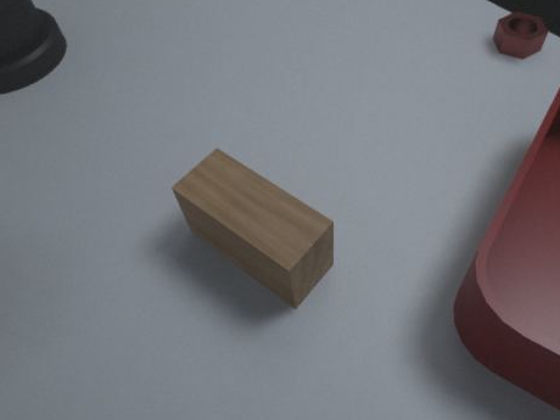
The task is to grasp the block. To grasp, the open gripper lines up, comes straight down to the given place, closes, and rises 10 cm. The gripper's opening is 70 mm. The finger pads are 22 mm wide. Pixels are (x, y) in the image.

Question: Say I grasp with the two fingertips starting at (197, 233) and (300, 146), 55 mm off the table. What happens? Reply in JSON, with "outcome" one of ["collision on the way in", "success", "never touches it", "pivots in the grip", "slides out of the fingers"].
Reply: {"outcome": "never touches it"}
